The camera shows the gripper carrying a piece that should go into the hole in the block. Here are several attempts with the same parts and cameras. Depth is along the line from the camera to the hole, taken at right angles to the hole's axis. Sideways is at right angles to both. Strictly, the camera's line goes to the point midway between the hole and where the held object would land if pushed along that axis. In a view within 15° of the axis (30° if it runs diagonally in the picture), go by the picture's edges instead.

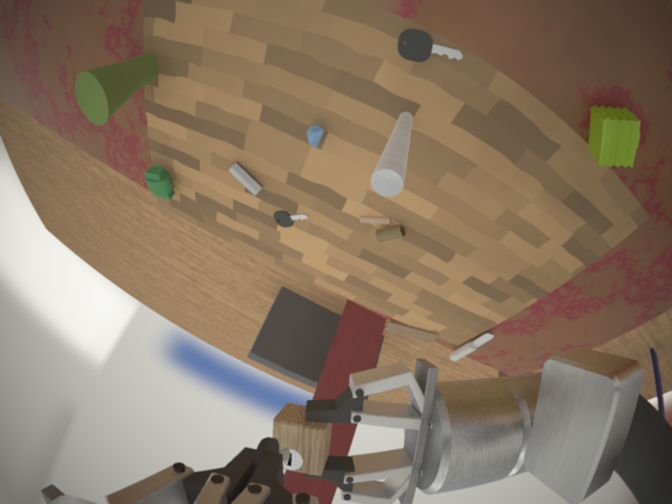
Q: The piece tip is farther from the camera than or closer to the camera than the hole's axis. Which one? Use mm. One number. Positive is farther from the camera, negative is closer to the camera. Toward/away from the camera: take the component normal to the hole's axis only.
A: -5.6
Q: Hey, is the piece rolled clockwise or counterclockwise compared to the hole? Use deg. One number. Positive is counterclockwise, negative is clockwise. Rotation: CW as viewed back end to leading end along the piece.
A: +3
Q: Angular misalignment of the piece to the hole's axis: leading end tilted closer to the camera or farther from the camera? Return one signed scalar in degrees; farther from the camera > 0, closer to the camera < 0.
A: +21
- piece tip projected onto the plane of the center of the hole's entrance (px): (290, 451)
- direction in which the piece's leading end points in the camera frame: [0.09, 0.49, 0.87]

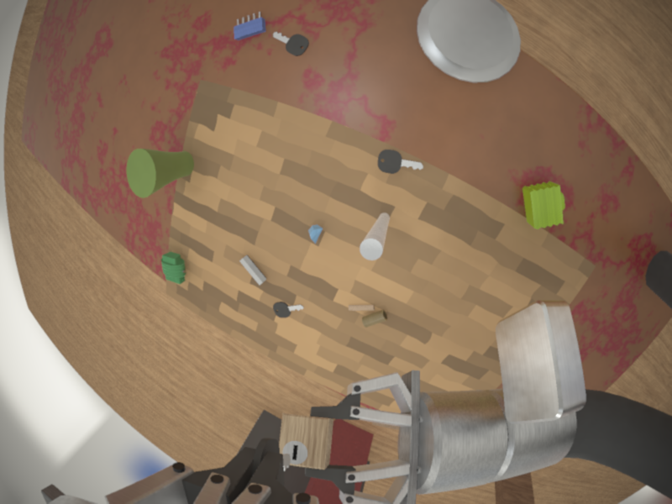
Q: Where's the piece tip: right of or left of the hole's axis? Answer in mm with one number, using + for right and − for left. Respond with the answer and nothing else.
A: +0.4
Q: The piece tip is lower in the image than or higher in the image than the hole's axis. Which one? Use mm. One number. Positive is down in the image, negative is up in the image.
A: +3.3
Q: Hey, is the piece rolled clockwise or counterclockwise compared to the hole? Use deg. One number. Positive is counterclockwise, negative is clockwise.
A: +1
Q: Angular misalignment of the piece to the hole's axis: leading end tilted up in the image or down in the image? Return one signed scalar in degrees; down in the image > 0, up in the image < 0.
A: +1
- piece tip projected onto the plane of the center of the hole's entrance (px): (295, 457)
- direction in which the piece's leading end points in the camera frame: [0.09, 0.57, 0.82]

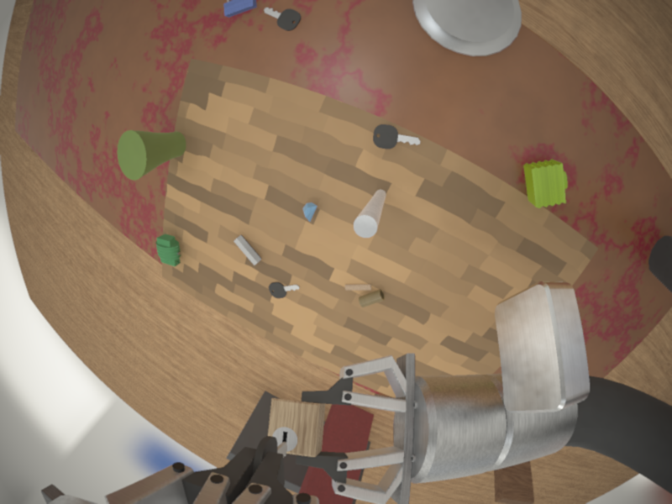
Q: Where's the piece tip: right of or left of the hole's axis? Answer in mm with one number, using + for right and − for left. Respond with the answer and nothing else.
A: +3.2
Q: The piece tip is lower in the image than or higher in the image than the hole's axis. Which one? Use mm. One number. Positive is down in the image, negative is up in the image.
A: +3.9
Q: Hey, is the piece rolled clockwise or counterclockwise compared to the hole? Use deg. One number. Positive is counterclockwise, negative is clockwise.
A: 0
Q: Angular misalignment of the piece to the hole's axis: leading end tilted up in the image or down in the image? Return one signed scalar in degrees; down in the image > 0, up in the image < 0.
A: -5
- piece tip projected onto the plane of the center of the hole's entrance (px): (290, 446)
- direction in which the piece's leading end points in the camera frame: [0.05, 0.42, 0.91]

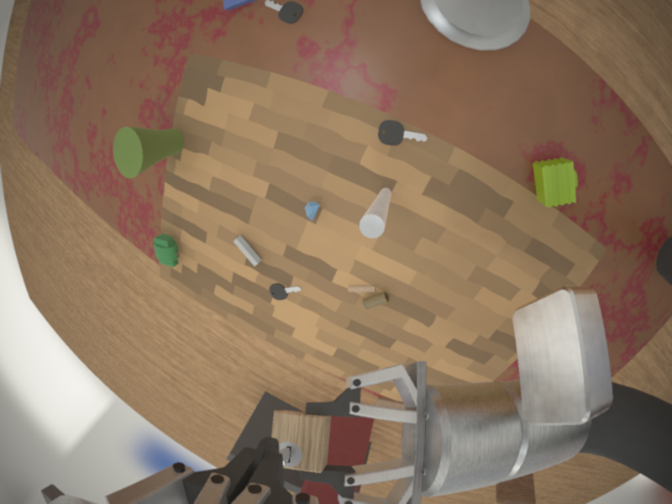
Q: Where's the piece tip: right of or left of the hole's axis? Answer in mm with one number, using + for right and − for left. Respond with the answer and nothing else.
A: 0.0
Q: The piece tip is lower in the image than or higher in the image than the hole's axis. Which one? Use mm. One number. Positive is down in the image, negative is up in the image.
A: 0.0
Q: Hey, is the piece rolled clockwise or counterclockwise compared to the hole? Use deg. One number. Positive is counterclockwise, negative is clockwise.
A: 0
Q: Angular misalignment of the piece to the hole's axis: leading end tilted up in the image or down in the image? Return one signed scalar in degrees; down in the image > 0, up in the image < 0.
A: 0
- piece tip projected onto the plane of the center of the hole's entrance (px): (288, 454)
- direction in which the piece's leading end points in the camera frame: [0.09, 0.49, 0.87]

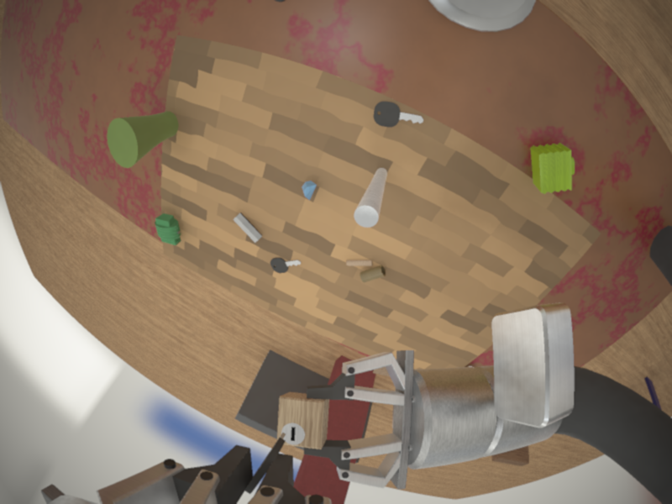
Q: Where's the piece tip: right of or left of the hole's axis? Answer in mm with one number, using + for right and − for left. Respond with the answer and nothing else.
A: +0.6
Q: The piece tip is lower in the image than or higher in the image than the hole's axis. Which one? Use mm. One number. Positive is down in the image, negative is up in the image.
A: -5.3
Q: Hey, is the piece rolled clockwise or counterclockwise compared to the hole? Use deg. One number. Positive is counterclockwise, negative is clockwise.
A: -27
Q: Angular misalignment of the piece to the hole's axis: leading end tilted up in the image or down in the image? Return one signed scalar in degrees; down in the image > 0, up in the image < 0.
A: -5
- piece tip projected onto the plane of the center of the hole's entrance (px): (293, 426)
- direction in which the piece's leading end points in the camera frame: [0.01, 0.27, 0.96]

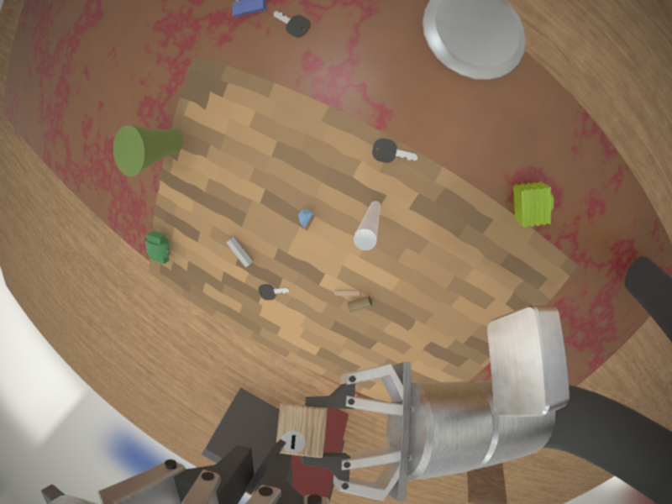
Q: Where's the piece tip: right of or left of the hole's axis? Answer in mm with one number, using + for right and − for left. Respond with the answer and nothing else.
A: -2.9
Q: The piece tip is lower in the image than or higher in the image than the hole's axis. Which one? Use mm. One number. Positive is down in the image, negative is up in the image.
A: +0.5
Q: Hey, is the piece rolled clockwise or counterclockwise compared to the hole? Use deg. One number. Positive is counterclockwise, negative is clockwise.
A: -25
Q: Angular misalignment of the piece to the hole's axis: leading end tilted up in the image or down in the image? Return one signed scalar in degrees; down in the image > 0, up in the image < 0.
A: -5
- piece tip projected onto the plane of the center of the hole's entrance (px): (288, 442)
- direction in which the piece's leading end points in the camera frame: [0.00, 0.41, 0.91]

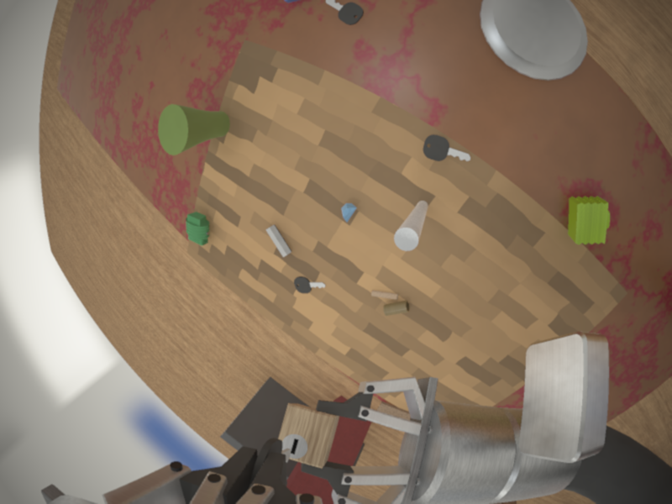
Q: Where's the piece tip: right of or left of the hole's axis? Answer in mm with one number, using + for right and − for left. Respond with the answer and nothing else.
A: -1.1
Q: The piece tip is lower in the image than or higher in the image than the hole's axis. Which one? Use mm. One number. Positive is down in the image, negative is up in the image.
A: +3.8
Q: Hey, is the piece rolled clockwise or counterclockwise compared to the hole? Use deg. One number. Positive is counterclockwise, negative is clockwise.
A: 0
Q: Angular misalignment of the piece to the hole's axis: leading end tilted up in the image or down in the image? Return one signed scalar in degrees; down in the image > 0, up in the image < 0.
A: +1
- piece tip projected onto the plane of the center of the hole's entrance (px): (292, 452)
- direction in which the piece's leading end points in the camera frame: [0.09, 0.50, 0.86]

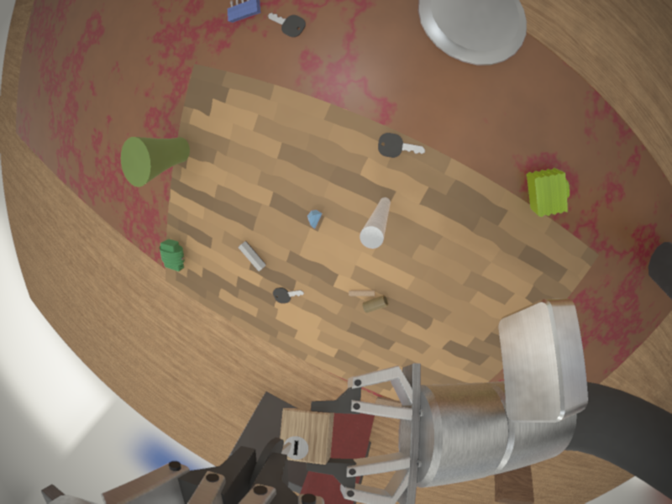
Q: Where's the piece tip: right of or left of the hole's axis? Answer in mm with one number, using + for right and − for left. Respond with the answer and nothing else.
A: +0.1
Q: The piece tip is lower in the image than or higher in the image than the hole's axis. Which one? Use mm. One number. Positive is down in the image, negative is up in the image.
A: -2.3
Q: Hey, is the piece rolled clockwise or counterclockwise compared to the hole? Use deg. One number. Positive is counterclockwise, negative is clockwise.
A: -14
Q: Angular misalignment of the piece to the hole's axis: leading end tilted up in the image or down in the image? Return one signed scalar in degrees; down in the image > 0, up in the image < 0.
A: -5
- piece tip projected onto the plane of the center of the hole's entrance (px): (296, 444)
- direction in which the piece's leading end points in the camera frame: [0.09, 0.41, 0.91]
